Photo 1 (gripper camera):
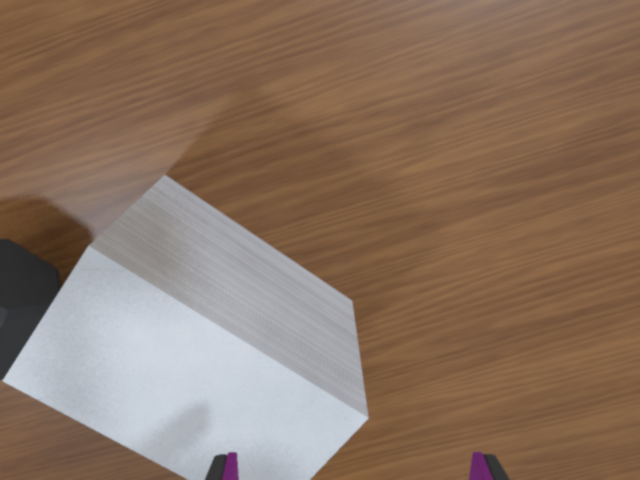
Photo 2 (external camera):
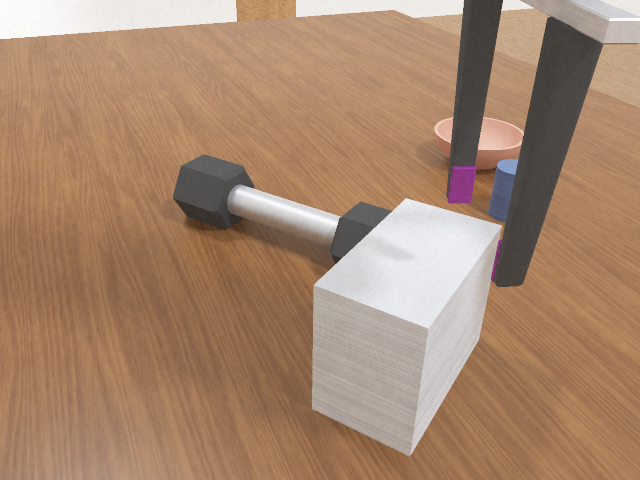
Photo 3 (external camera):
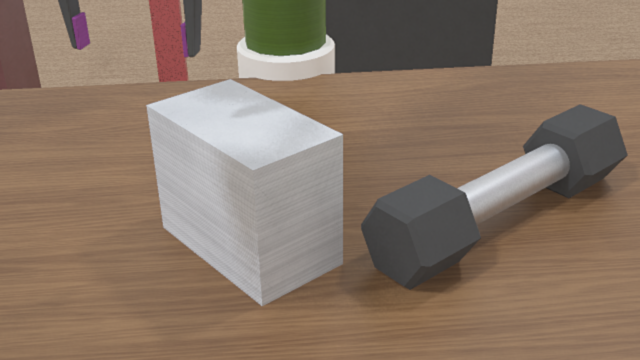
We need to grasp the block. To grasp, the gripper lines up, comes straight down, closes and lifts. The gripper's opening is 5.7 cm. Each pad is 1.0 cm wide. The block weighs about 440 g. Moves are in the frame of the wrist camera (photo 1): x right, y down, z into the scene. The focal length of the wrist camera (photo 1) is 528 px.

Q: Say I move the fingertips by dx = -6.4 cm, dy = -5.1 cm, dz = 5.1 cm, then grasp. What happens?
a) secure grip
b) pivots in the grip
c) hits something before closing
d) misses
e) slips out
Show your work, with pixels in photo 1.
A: Open fingertips: [73, 254] and [240, 255]
Their height above the table: 5.5 cm
Way in: clear.
The fingers overlap it by 2.7 cm from their tips.
They meet a corner or a slope.
That's too steep for friction to hold.
Answer: e

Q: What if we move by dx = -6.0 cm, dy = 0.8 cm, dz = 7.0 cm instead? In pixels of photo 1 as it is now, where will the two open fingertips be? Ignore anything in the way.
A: [106, 408] and [258, 408]

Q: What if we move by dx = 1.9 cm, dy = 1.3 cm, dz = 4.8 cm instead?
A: [316, 443] and [485, 443]
